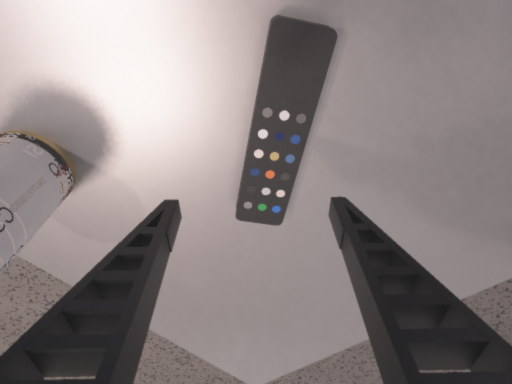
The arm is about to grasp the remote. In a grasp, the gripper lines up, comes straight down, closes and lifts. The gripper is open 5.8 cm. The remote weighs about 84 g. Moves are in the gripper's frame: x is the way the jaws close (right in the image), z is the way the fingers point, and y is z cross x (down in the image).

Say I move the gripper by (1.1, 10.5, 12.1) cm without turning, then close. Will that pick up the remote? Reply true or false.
false

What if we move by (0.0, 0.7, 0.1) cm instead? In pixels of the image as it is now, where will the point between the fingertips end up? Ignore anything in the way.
(256, 221)

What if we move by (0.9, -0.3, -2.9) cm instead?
(284, 256)

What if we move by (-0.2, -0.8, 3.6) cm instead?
(250, 147)

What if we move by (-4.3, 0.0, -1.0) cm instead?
(137, 226)

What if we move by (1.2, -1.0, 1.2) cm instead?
(284, 170)

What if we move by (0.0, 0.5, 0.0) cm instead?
(255, 218)

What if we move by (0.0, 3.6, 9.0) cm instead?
(254, 171)

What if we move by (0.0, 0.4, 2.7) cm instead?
(254, 180)
